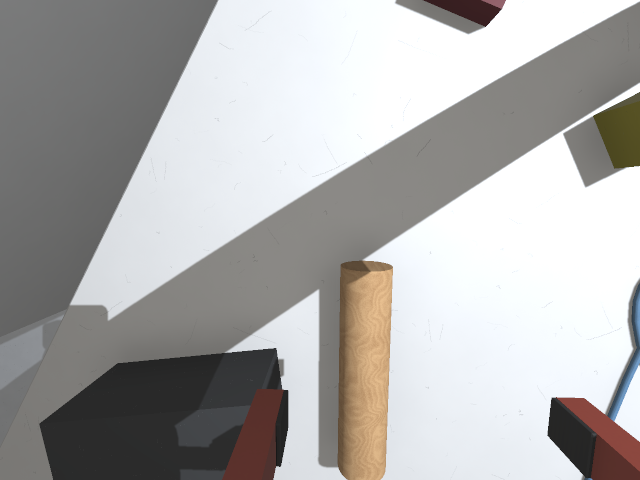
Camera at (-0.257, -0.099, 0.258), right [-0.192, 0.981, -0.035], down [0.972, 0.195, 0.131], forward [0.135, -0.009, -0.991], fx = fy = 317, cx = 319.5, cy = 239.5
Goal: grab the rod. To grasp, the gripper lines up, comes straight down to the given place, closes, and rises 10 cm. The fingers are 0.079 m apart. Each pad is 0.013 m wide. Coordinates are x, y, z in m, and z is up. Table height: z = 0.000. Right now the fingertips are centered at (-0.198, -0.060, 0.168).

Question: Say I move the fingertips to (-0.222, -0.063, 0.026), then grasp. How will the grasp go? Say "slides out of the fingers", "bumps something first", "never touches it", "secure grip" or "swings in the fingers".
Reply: never touches it

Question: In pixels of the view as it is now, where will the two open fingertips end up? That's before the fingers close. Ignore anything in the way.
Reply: (315, 253) and (422, 255)

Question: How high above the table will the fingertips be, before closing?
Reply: 0.026 m
